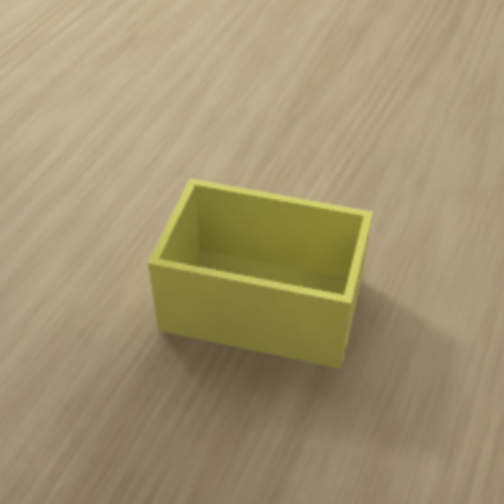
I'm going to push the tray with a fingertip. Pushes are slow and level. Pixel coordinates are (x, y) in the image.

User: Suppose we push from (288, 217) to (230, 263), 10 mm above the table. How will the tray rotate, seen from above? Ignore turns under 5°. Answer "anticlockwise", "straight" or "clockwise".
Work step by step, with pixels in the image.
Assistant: In the image, it goes mostly left.
The center of mass is at (264, 278). Projected to the push's height, it's at (263, 293).
The push's line passes above the center of mass.
Pushing left, above the center of mass, turns it counterclockwise.
Answer: anticlockwise
